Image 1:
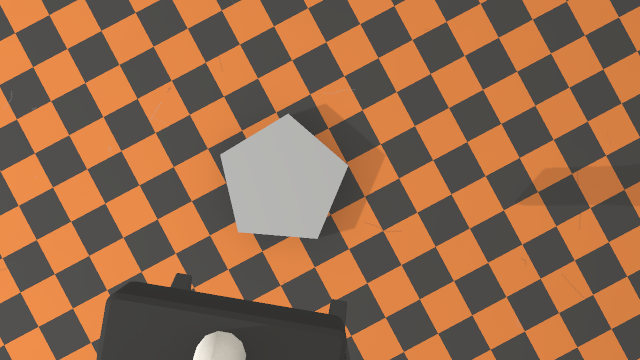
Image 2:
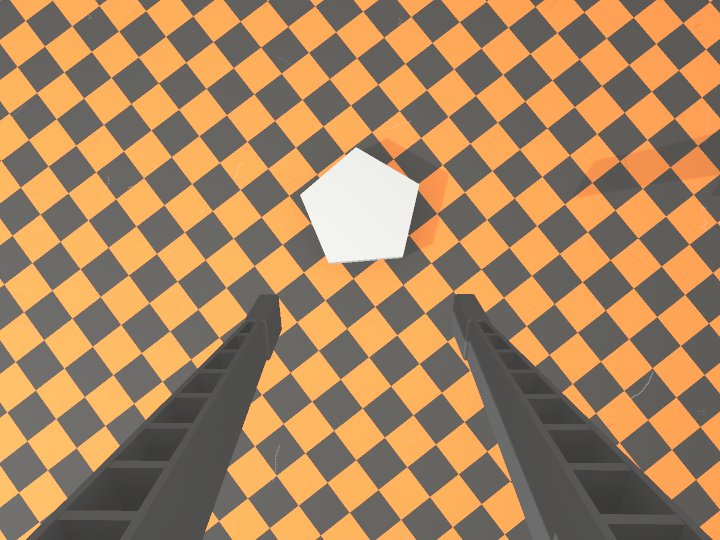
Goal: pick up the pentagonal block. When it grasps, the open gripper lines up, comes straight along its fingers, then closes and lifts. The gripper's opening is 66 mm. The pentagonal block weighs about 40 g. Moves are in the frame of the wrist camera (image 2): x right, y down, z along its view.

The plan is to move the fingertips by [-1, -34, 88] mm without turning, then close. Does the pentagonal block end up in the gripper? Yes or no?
No

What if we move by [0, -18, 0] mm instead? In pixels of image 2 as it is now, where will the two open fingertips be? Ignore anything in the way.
[280, 266] and [452, 266]

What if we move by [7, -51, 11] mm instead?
[302, 186] and [461, 185]

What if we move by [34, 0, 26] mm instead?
[368, 306] and [514, 305]

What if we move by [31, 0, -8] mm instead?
[362, 315] and [545, 315]

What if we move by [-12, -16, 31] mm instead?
[269, 271] and [410, 271]

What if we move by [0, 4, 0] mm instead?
[280, 322] and [452, 322]

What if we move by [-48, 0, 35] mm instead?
[195, 304] and [332, 304]

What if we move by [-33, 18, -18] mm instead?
[170, 371] and [366, 371]
